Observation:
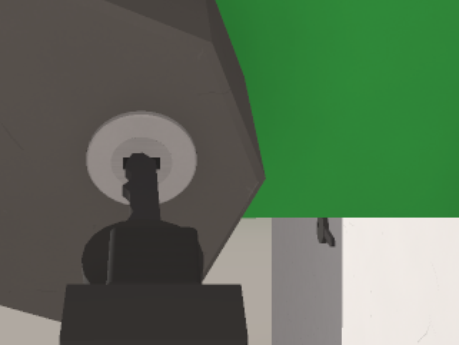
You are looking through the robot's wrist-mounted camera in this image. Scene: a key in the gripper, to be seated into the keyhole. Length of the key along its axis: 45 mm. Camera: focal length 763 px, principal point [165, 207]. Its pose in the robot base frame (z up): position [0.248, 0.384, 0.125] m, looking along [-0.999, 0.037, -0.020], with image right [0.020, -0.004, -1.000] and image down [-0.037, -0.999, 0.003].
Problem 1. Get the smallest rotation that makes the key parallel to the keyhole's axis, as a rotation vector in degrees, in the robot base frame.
[-1, -2, 1]
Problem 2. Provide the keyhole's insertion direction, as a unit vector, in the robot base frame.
[-0.77, 0.64, 0.00]
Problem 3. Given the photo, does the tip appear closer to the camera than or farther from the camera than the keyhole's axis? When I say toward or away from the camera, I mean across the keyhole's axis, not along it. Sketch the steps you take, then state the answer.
Tip at [137, 157], keyhole at [141, 163]
Gap along the axis ≈ 2.3 mm
Pushed straight in, it lands at [137, 152]
Its miss has a component of 11.1 px closer to the camera
Scale that way ≈ 3.83 px/mm
Offset = 11.1 / 3.83 = 2.9 mm
So: closer
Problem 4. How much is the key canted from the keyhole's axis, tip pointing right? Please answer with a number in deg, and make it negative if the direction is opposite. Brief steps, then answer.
Tip at [137, 157]
20 mm back along its center line: [140, 217]
If it were straight, that would be at [136, 215]
The difference has a component of 4.2 px right
At about 5.16 px/mm, that's 4.2 / 5.16 = 0.8 mm
Its back end leans asin(0.8 / 20) = 2° that way, so its tip points left
So: -2
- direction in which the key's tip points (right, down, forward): [-0.06, -0.63, 0.78]
